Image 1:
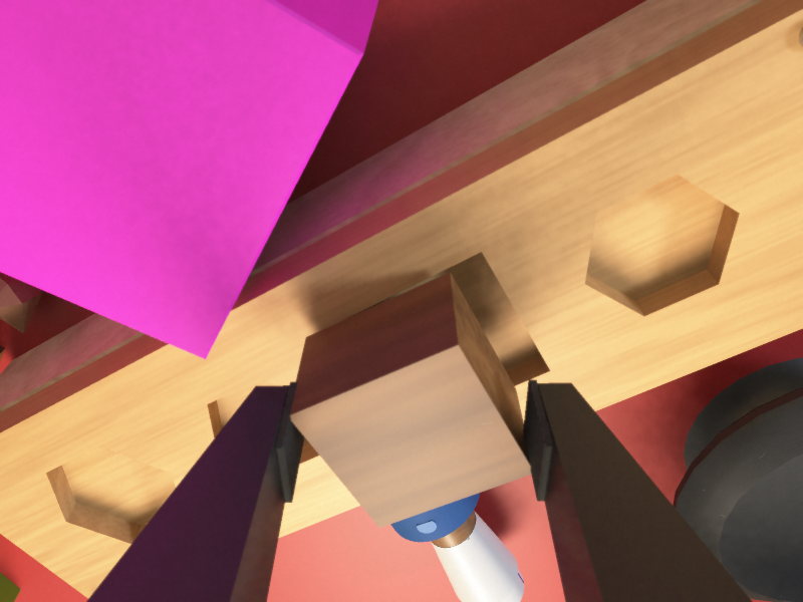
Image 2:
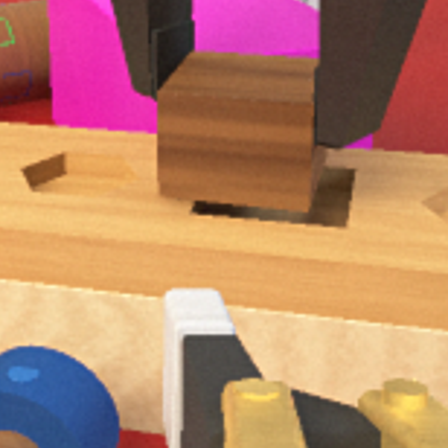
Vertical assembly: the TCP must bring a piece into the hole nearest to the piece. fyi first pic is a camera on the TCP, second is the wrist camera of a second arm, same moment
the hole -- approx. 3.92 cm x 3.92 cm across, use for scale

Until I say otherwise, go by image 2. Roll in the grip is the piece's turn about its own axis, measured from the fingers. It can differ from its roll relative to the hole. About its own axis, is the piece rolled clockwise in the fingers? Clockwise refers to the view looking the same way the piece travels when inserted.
No
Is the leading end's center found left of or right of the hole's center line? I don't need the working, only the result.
Left
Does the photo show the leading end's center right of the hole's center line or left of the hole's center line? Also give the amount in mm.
Left, 8 mm
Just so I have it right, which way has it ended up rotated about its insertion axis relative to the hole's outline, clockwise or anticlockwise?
Clockwise
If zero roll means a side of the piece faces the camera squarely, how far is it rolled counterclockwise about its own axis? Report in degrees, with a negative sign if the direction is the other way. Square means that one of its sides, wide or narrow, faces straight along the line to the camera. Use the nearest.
-10
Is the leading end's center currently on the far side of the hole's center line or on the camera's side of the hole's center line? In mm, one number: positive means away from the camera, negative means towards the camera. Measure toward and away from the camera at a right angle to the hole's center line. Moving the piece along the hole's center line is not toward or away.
3
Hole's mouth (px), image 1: [445, 347]
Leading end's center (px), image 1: [413, 363]
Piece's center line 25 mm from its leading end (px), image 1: [414, 434]
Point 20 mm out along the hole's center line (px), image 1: [450, 400]
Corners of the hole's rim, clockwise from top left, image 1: [336, 323], [481, 251], [550, 370], [416, 428]
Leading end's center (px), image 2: [245, 175]
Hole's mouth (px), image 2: [276, 190]
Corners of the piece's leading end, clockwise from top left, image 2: [191, 144], [327, 156], [308, 212], [157, 196]
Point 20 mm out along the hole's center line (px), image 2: [278, 119]
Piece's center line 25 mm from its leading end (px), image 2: [247, 87]
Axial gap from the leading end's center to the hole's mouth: 3 mm
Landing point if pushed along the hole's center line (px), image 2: [245, 185]
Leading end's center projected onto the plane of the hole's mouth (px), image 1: [413, 356]
